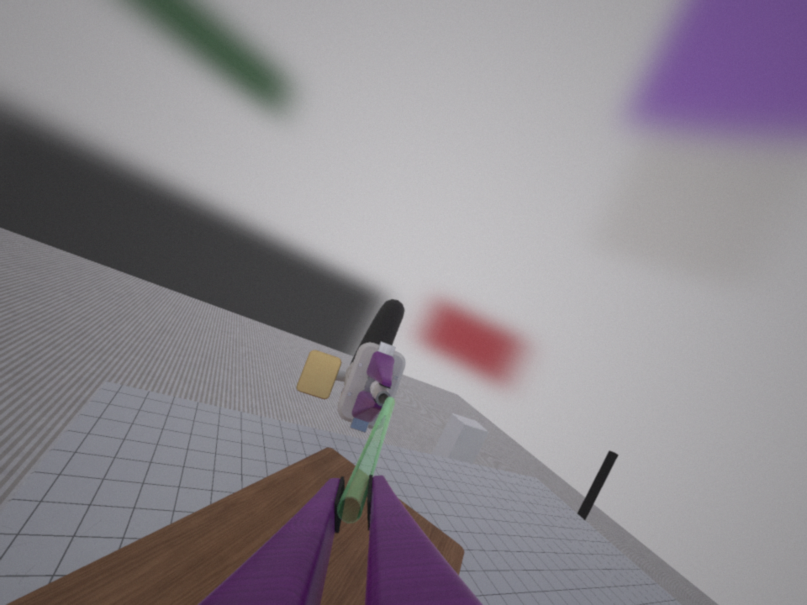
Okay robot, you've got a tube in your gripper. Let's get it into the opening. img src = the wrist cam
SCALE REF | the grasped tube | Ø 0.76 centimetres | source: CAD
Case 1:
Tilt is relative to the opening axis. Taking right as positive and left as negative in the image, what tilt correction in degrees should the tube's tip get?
-11.8°
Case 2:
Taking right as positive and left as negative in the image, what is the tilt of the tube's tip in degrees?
11.8°
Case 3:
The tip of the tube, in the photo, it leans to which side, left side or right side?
right
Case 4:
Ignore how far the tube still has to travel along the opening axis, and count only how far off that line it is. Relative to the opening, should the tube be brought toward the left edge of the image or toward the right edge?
It should be brought toward the left edge.
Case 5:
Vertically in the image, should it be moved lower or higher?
Lower
